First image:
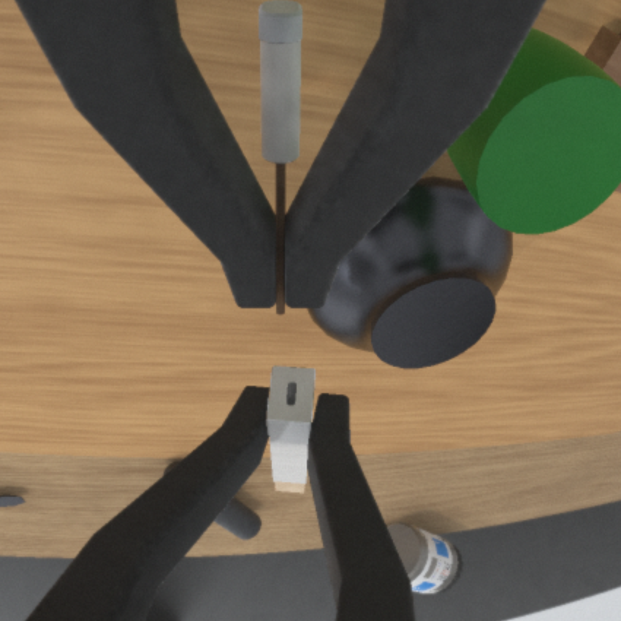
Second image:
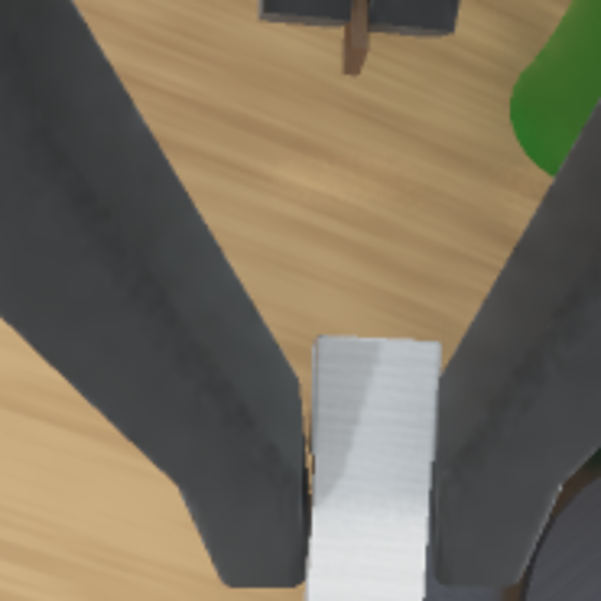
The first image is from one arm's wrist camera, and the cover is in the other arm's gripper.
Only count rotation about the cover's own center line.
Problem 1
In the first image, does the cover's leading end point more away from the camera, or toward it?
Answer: Toward

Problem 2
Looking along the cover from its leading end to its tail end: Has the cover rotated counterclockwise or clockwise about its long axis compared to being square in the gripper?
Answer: Counterclockwise
